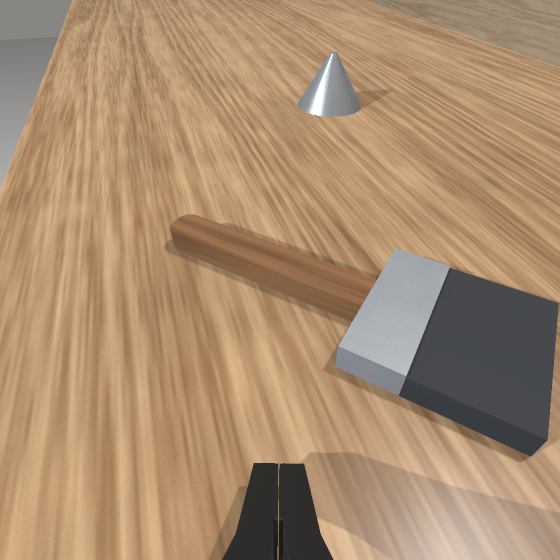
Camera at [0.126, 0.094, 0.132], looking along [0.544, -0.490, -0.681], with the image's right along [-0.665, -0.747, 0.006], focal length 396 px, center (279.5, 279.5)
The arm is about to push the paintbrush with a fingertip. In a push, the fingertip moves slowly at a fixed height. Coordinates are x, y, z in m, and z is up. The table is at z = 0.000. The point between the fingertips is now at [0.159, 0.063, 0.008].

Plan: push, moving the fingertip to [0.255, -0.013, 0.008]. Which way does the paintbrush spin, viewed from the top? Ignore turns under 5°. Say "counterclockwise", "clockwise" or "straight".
clockwise

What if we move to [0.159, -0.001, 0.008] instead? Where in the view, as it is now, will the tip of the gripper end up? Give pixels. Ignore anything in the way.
[406, 362]

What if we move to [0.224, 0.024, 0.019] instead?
[244, 282]

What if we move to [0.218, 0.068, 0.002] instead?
[166, 375]
